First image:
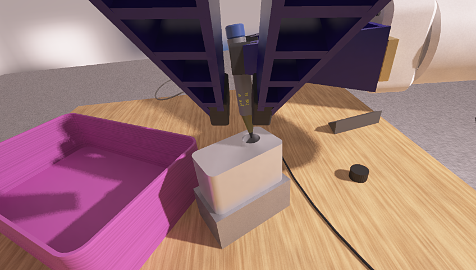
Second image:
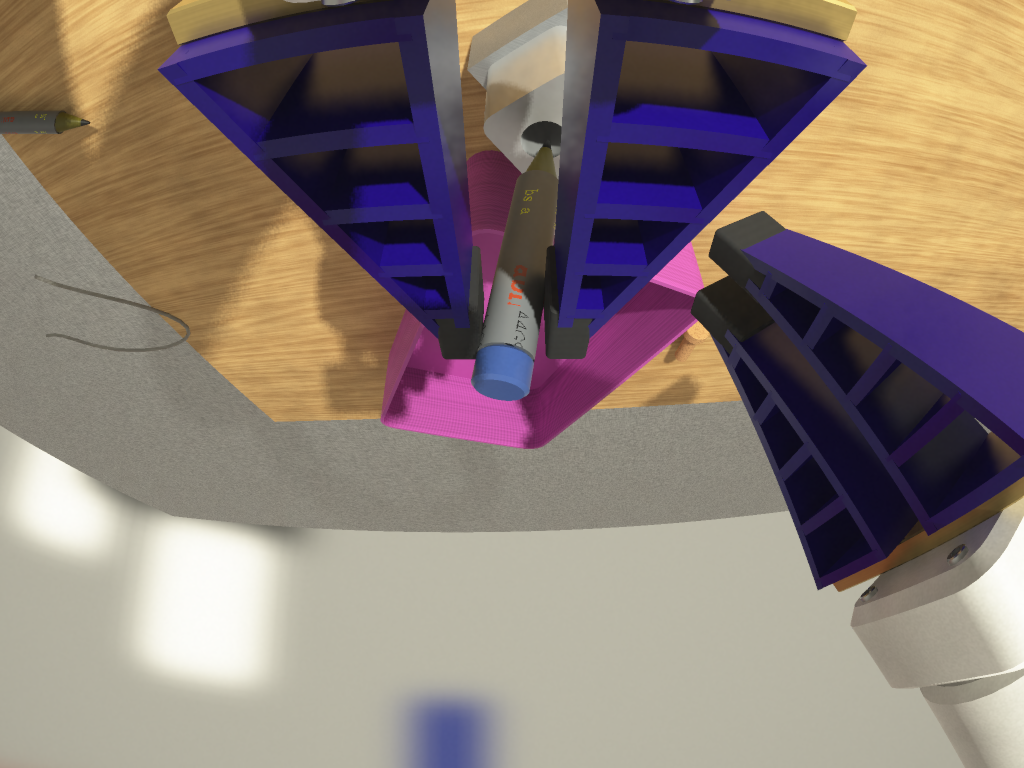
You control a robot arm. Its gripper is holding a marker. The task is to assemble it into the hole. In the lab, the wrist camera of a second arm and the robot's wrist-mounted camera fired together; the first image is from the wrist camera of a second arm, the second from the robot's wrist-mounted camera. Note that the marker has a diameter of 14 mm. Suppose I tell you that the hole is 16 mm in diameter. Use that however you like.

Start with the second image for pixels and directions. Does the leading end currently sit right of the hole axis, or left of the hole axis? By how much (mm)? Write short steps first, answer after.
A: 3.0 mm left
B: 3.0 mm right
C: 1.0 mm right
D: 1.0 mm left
Leading end at x=547, y=141, hole at x=544, y=140
Gap along the axis ≈ 1.2 mm
Pushed straight in, it lands at x=547, y=139
Its miss has a component of 3.1 px right
Scale that way ≈ 3.0 px/mm
Offset = 3.1 / 3.0 = 1.0 mm
Final answer: C
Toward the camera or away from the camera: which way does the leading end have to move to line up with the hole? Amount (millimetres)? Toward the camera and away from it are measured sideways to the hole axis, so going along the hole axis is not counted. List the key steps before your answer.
The second image: leading end at x=547, y=141, hole at x=544, y=140
The first image: leading end at x=251, y=137, hole at x=251, y=138
Let g be the gap along the axis, d the offset away from the second image's camera, and s the offset to the right in the second image
s ≈ 1.0 mm
In the second image it looks 0.3 mm out along the axis: 0.56 g + 0.83 d = 0.3
In the first image it looks 0.4 mm out along the axis: 0.84 g - 0.04 d - 0.54 s = 0.4
Solving: g = 1.1 mm, d = -0.4 mm
Final answer: 0.4 mm away
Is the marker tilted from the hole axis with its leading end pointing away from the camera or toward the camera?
Toward
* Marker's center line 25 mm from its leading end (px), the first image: x=247, y=110
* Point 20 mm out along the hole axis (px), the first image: x=249, y=118
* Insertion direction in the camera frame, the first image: [0.09, 0.85, 0.53]
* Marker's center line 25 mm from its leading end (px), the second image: x=537, y=191
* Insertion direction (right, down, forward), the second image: [0.00, -0.88, 0.48]
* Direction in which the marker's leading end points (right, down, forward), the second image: [0.17, -0.90, 0.40]
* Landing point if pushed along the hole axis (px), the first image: x=251, y=138
